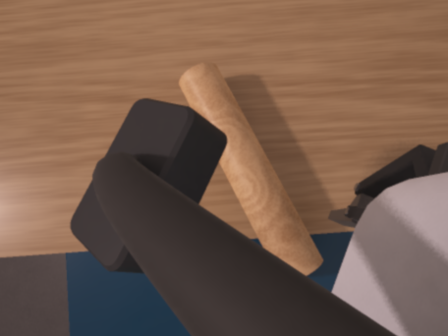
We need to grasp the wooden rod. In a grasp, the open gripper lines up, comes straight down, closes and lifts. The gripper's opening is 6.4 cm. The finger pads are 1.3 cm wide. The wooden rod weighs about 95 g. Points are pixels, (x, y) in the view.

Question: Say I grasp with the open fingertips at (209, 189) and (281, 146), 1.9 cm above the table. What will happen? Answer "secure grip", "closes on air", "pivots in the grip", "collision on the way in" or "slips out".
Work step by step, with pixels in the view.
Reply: Way in: clear.
The fingers overlap it by 1.6 cm from their tips.
Width at the pads: 3.4 cm
Once gripped, the pads press on it about 5° from head-on.
Weight: about 95 g
Center of mass: (247, 167), 0.0 cm horizontally from the middle of where it's gripped
The pads can hold that.
Answer: secure grip
